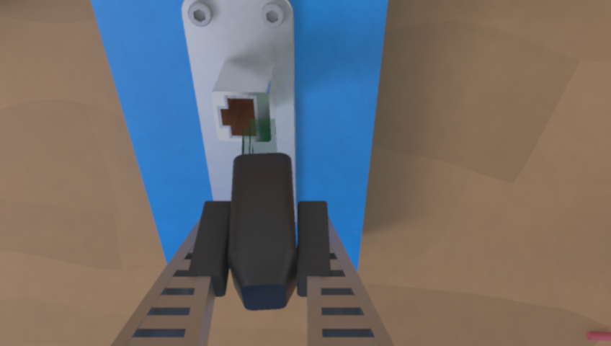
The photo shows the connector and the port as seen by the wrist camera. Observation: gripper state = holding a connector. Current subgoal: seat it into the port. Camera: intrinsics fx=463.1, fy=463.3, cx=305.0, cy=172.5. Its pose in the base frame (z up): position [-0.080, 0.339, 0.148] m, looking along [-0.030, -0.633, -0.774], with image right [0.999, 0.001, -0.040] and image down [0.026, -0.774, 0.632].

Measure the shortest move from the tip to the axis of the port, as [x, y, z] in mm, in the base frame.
[-5.9, 3.7, 0.0]
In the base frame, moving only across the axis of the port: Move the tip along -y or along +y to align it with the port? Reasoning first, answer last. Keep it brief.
Move right ≈ -6.7 mm, along [0.97, -0.25, 0.00]
Move farther from the camera ≈ -2.0 mm, along [-0.25, -0.97, 0.00]
y: -6.7 × -0.25 + -2.0 × -0.97 = 3.6 mm
So: +y
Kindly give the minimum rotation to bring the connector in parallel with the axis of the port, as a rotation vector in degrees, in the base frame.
[-10, -6, 0]
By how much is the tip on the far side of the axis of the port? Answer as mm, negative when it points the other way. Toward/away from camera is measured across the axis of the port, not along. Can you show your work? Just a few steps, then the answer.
Tip at x=263, y=134, port at x=242, y=117
Gap along the axis ≈ 2.3 mm
Pushed straight in, it lands at x=264, y=129
Its miss has a component of 6.2 px farther from the camera
Scale that way ≈ 3.05 px/mm
Offset = 6.2 / 3.05 = 2.0 mm
So: +2.0
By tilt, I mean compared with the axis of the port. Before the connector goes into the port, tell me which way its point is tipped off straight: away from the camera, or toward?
Toward
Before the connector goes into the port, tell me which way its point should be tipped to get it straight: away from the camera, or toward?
Away
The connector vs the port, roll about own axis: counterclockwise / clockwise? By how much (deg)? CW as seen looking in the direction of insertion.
0°
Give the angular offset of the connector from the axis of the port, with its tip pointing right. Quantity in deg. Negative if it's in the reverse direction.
-8
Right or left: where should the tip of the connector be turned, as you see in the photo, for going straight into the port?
right
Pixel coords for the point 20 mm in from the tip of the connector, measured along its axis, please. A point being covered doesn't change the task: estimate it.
x=264, y=191
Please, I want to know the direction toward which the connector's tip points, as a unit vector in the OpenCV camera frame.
[-0.06, -0.75, 0.66]
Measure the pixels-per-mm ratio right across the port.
3.7
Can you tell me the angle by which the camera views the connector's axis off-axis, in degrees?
44
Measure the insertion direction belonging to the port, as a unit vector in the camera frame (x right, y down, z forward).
[0.04, -0.63, 0.77]
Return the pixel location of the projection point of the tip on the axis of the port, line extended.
x=241, y=122
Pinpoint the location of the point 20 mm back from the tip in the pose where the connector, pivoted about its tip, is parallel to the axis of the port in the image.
x=254, y=182
